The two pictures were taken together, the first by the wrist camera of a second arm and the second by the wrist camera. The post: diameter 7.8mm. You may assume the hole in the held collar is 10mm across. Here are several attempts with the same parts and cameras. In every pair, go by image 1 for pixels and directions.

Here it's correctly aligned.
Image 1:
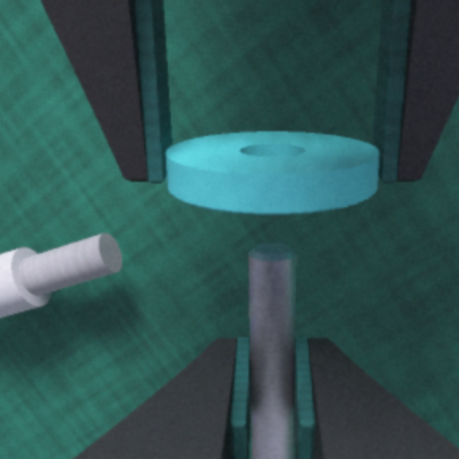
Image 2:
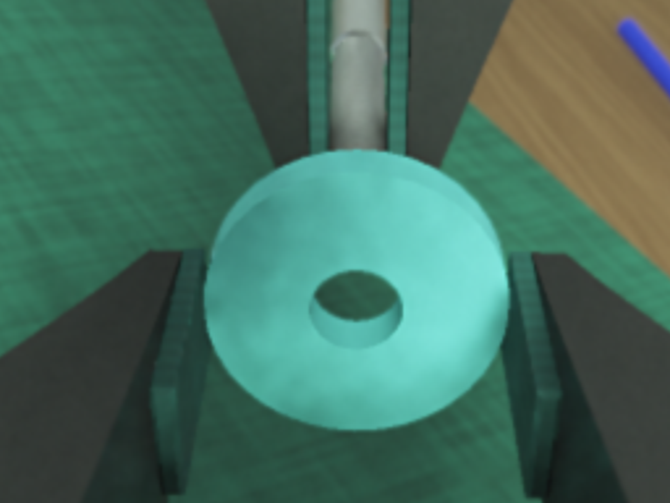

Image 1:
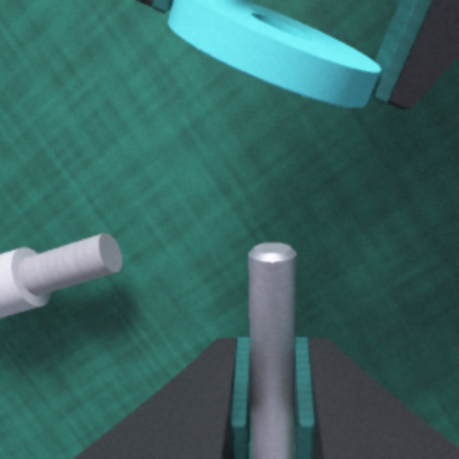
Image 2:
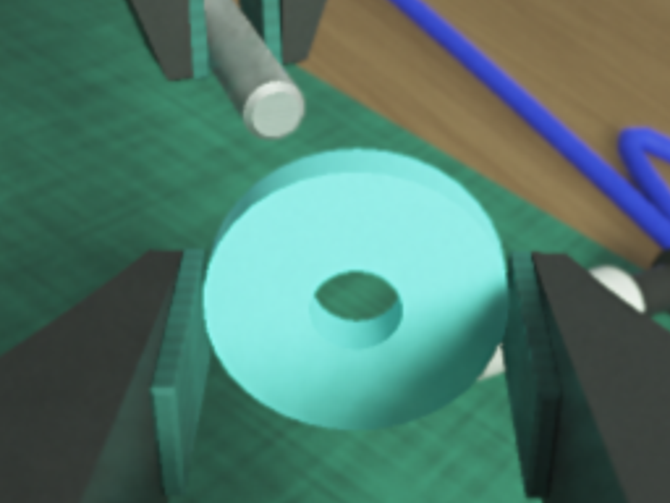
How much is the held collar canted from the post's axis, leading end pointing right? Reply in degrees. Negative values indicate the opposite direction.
-21
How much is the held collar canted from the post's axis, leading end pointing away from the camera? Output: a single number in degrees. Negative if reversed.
4
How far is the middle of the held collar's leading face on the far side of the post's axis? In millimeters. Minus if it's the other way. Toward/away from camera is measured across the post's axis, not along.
7.2
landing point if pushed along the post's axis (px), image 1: (269, 234)
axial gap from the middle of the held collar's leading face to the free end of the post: 27.1 mm

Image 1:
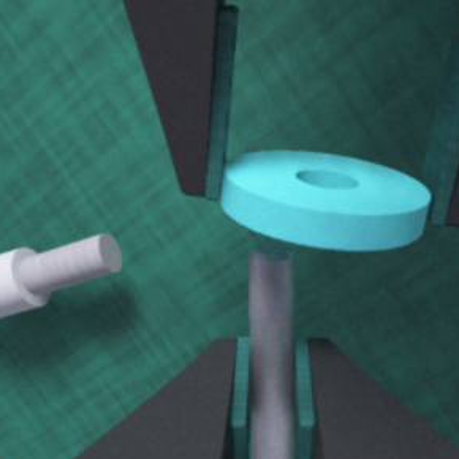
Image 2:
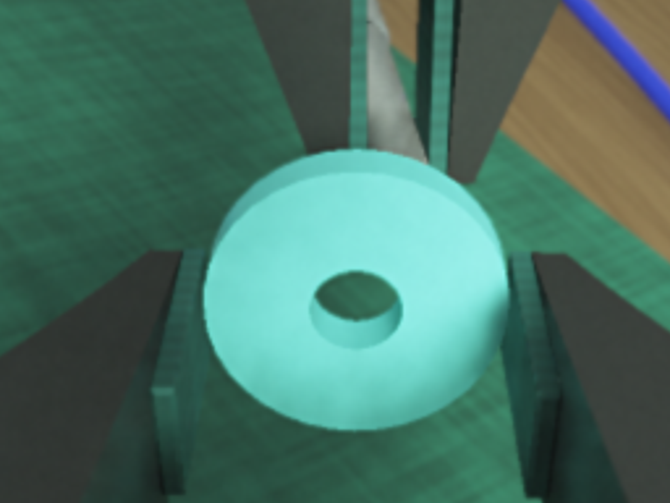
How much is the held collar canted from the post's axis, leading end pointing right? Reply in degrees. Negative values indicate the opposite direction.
-7
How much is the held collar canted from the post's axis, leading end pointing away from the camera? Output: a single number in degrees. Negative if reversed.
3
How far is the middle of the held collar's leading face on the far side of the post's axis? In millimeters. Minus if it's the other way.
0.9
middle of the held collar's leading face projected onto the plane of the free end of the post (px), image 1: (320, 247)
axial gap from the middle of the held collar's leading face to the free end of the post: 5.6 mm
